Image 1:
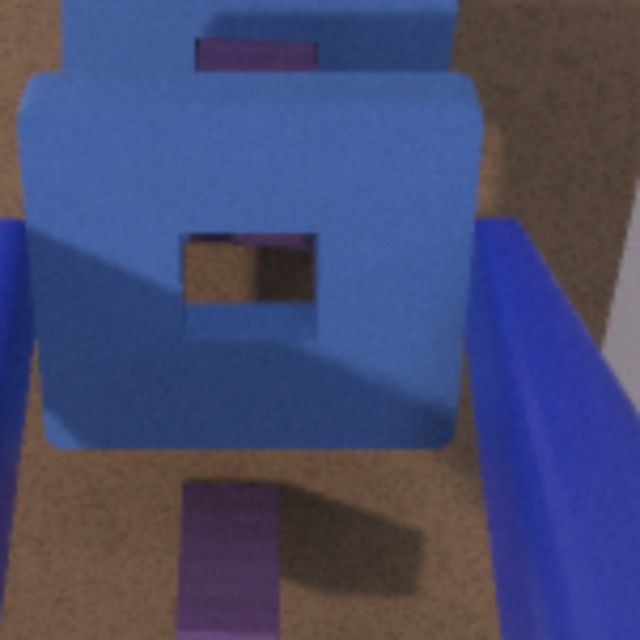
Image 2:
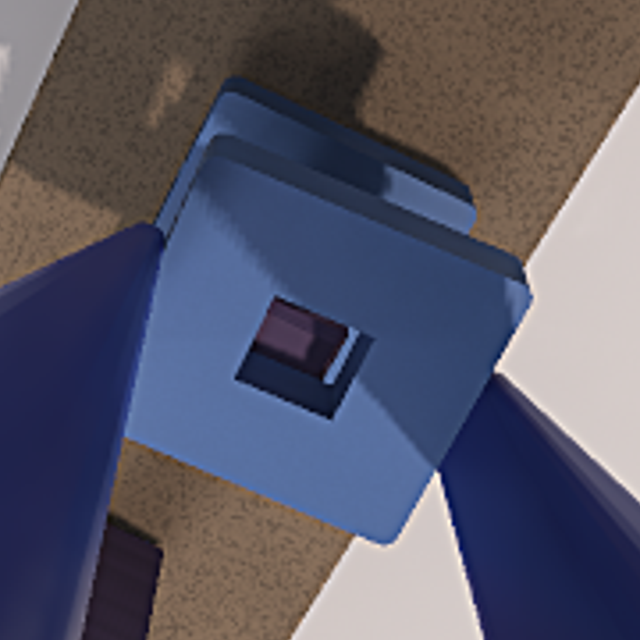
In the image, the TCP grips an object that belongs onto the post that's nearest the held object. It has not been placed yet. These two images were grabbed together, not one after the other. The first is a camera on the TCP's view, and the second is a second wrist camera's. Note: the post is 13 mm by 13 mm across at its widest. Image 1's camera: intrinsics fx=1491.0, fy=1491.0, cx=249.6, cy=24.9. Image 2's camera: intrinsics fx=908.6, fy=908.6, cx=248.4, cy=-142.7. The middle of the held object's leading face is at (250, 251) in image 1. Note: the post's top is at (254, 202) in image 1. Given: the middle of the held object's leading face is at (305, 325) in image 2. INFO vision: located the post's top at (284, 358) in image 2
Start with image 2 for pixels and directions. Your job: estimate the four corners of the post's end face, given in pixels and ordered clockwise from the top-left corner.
(266, 312), (336, 345), (302, 403), (233, 370)
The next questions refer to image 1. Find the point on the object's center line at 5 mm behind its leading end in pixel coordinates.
(250, 282)
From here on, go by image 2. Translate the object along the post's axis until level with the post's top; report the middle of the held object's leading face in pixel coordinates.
(305, 324)
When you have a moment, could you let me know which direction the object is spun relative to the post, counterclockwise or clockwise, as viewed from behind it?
Counterclockwise
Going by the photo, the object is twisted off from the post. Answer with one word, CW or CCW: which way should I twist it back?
CW
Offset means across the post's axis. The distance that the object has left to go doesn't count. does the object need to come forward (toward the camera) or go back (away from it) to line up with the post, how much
back, 6 mm
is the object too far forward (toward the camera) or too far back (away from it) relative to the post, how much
too far forward, 6 mm
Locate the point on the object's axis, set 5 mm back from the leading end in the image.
(303, 353)
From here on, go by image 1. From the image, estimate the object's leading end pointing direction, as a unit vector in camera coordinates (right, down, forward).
[0.00, -0.49, 0.87]
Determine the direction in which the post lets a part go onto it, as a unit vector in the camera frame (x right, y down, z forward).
[0.00, -0.49, 0.87]
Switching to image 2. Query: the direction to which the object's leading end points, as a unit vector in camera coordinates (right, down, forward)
[0.09, -0.21, 0.97]
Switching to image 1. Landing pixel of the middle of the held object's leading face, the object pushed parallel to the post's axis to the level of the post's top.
(250, 250)
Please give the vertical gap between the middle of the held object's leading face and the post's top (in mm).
0
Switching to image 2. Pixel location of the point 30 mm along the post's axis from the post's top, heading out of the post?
(268, 574)
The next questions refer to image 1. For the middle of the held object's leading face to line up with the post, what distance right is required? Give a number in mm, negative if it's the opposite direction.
0
